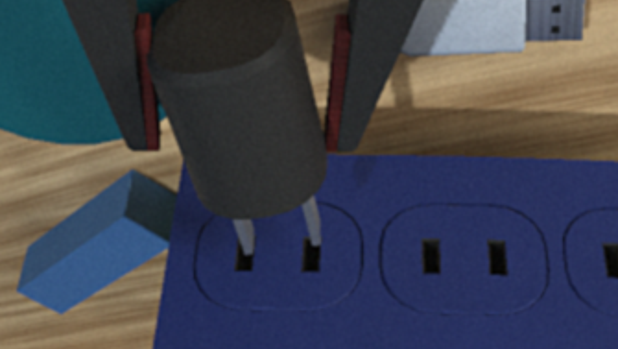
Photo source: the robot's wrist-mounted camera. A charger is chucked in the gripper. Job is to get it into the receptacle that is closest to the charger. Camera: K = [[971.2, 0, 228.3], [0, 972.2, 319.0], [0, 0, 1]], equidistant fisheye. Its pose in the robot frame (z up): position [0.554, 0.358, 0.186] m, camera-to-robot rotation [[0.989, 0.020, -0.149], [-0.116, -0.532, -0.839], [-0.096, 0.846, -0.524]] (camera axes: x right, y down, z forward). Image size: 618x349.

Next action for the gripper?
Swing the charger's tail end 7° right and 4° to the near side, pivoting on its tip. Twist it 5° clockwise, as seen from its tail end. Move the charger 1.3 mm left. Then push it straight in.
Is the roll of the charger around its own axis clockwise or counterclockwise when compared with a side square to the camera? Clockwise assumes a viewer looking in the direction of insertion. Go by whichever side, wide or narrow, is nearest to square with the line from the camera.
Clockwise
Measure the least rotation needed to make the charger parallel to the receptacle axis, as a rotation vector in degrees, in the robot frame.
[3, 0, -7]
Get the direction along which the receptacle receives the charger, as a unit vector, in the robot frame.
[0.00, -1.00, 0.00]
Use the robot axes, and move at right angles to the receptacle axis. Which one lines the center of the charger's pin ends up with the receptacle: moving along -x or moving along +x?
-x
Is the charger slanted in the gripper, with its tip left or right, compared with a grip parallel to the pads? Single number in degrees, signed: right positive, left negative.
13
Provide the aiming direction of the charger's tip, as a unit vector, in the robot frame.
[0.13, -0.99, 0.05]
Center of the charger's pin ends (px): (283, 237)
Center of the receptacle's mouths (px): (278, 253)
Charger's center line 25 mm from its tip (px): (254, 143)
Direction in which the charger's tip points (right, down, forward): [0.23, 0.57, 0.79]
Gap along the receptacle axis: 5.0 mm
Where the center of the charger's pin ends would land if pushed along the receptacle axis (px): (284, 253)
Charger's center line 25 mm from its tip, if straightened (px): (272, 147)
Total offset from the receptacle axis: 1.3 mm
